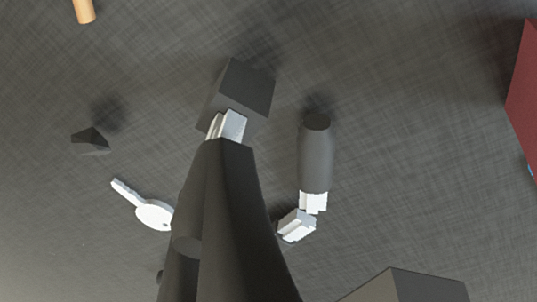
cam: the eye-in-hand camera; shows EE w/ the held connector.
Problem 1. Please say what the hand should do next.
It's lined up and straight, so push it straight in.
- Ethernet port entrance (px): [230, 123]
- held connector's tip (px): [230, 124]
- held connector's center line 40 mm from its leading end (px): [199, 224]
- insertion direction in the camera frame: [0.19, -0.66, 0.73]
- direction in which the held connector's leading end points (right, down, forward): [0.19, -0.66, 0.73]

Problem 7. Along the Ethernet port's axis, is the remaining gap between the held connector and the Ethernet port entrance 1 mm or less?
yes
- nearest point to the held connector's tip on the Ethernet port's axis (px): [229, 124]
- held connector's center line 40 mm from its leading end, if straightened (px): [199, 224]
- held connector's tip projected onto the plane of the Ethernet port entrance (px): [230, 123]
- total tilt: 0.3°
